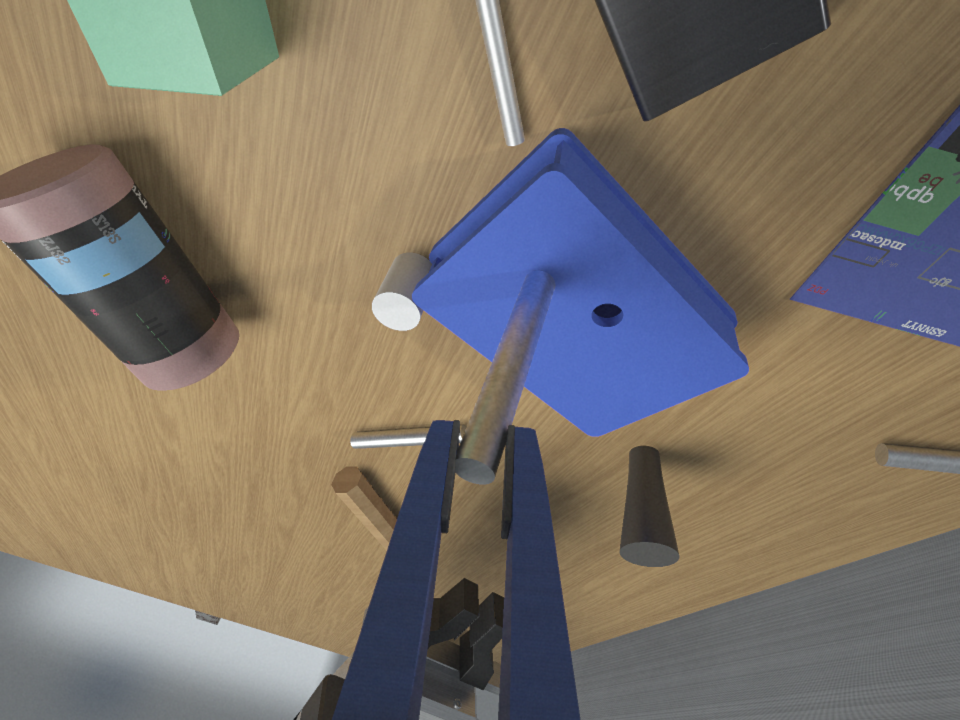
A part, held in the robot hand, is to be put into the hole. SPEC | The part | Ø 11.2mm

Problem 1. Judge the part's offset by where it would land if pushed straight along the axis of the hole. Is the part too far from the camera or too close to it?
Too close to the camera, by 14.1 mm.
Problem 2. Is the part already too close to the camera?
Yes
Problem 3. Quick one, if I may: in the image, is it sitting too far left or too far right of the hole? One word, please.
left
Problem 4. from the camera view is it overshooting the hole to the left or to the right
to the left
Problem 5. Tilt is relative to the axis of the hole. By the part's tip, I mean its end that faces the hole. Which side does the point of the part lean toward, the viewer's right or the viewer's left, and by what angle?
The viewer's right, 6°
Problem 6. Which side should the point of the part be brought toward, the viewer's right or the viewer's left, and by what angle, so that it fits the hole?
The viewer's left, 6°
